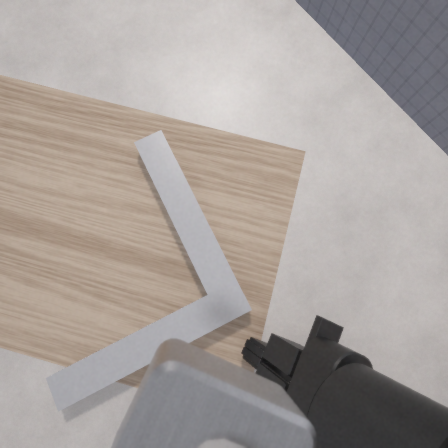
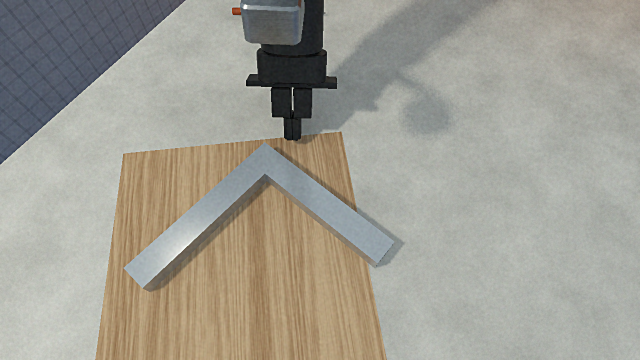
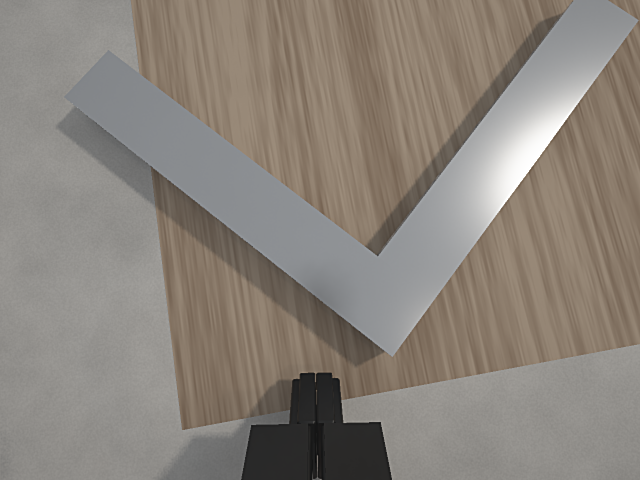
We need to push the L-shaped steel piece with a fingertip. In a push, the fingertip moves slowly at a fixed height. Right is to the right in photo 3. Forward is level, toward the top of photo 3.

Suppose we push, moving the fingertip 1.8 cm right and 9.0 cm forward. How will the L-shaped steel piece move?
It slides along with almost no turn.

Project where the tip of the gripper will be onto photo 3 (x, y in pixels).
(361, 169)
